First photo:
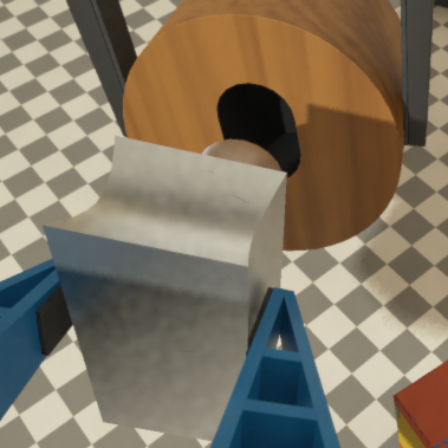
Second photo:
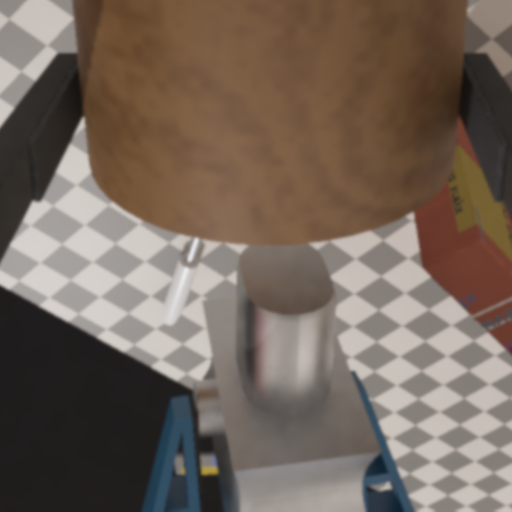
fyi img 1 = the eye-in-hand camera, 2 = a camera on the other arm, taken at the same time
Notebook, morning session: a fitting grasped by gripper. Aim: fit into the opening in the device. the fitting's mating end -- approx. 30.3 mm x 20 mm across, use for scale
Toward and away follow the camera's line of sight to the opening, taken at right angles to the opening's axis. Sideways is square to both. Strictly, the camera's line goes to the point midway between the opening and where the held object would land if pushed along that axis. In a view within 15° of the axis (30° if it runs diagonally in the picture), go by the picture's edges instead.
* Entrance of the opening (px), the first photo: (260, 135)
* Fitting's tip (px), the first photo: (243, 190)
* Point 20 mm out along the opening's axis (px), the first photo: (241, 179)
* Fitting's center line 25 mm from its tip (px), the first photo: (210, 261)
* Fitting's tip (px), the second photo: (285, 273)
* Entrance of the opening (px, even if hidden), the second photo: (269, 153)
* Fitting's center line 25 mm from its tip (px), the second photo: (282, 365)
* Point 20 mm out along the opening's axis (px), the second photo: (270, 234)
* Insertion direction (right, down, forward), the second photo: [0.00, -0.91, -0.41]
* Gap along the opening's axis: 28 mm
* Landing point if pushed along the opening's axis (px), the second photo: (285, 160)
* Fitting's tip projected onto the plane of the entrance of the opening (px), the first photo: (270, 126)
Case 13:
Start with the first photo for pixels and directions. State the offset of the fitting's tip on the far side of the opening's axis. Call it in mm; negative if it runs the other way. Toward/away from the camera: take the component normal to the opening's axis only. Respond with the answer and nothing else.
-4
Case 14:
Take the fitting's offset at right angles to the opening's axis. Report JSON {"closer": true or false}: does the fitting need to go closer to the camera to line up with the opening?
{"closer": false}
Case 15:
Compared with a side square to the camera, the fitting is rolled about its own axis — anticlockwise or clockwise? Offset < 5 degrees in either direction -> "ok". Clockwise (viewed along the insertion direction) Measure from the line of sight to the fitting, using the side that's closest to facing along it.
Anticlockwise
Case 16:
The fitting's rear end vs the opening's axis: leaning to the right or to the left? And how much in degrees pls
Left, 2 degrees
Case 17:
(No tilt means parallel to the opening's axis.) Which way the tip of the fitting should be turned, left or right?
It should be turned to the left.
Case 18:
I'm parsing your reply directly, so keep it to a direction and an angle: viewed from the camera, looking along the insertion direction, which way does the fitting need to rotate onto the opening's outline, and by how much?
counterclockwise 11°
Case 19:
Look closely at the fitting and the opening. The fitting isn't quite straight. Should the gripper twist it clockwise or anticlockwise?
anticlockwise
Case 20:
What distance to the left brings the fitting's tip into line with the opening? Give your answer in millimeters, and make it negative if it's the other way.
2
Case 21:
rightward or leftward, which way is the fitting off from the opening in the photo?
rightward
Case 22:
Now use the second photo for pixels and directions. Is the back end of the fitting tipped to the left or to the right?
left
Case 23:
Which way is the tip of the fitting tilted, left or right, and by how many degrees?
Right, 2 degrees
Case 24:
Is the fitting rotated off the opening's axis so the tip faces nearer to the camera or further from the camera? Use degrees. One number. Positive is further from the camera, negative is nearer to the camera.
1
